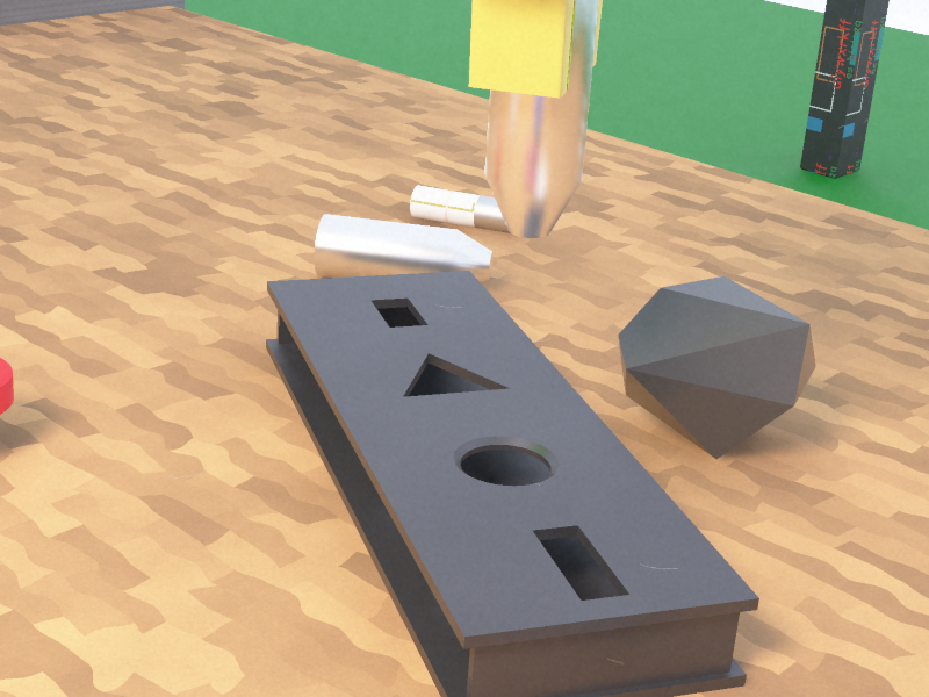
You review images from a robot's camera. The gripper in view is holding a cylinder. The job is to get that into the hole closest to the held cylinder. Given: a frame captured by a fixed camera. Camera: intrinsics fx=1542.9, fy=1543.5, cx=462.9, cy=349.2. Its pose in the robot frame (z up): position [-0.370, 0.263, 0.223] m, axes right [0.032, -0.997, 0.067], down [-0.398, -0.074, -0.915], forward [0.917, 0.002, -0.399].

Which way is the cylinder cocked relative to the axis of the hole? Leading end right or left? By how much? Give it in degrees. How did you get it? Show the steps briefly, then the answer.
Leading end at (528, 231)
30 mm back along its center line: (538, 118)
If it were straight, that would be at (538, 118)
The difference has a component of 0.9 px left
At about 3.98 px/mm, that's 0.9 / 3.98 = 0.2 mm
Its top leans asin(0.2 / 30) = 0° that way
Answer: 0 degrees

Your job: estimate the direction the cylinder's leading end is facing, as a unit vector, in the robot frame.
[-0.02, -0.01, -1.00]

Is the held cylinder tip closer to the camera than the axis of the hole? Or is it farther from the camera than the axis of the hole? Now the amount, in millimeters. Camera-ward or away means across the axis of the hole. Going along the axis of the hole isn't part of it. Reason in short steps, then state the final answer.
Leading end at (528, 231), hole at (506, 460)
Gap along the axis ≈ 67.6 mm
Pushed straight in, it lands at (508, 462)
Its miss has a component of 1.9 px closer to the camera
Scale that way ≈ 1.67 px/mm
Offset = 1.9 / 1.67 = 1.1 mm
Answer: 1.1 mm closer

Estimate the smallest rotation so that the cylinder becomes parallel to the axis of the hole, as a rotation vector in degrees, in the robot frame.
[0, -1, 0]
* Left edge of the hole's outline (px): (460, 456)
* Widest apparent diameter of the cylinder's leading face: 41 px
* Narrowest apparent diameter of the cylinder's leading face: 13 px
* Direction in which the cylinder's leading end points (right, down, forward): [-0.06, 0.92, 0.38]
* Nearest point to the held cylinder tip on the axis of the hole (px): (526, 229)
